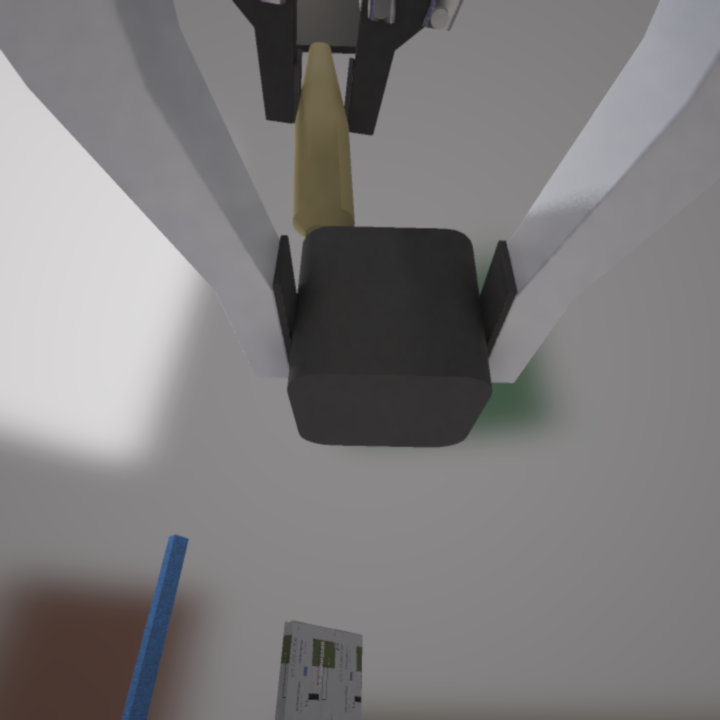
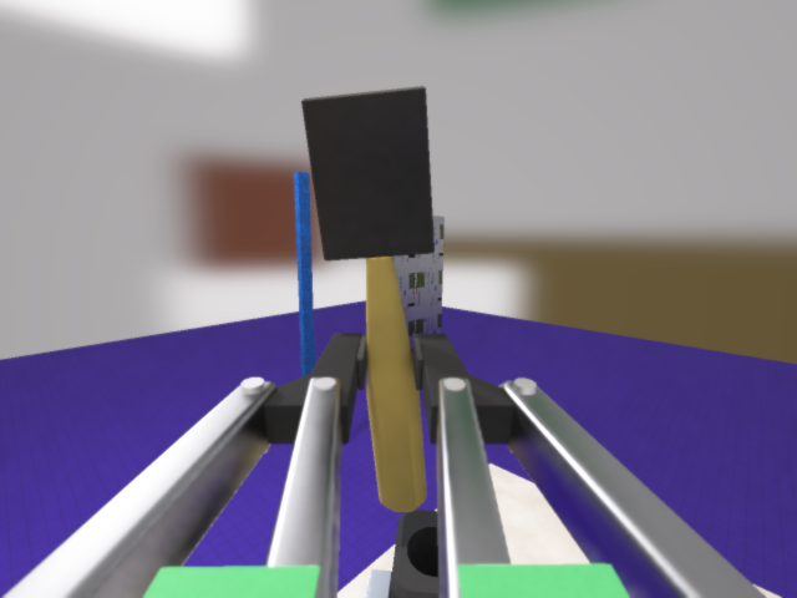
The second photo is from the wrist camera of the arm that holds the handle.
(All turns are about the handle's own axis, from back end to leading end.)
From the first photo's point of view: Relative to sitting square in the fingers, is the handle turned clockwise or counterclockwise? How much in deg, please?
Counterclockwise, 4°
